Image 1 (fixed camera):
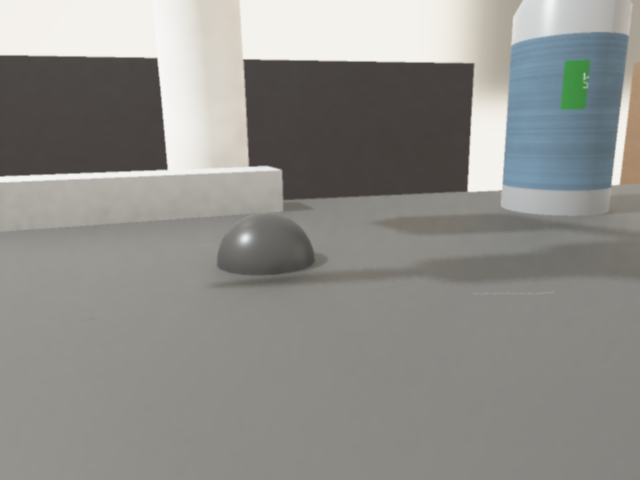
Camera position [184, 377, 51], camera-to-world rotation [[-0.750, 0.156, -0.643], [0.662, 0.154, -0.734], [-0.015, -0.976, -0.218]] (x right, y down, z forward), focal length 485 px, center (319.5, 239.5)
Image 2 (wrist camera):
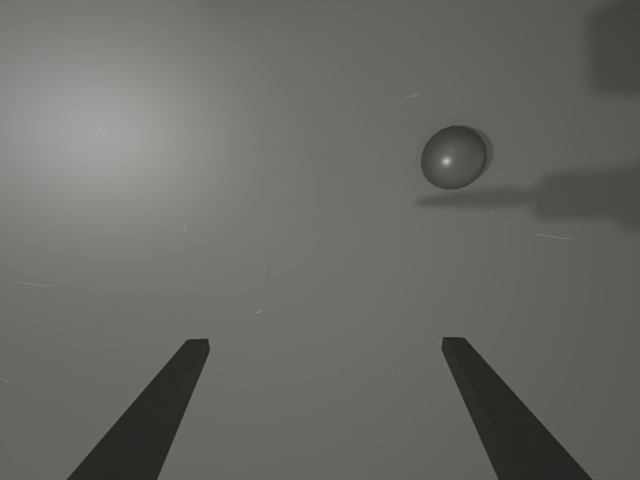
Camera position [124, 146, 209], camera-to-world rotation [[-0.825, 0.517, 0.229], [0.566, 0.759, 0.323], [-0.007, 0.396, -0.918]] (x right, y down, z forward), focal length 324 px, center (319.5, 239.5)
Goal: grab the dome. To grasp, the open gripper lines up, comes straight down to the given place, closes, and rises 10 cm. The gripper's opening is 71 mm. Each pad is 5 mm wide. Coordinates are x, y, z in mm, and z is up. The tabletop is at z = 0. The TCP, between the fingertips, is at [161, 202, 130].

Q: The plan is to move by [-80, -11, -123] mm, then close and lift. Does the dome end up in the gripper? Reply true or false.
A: false
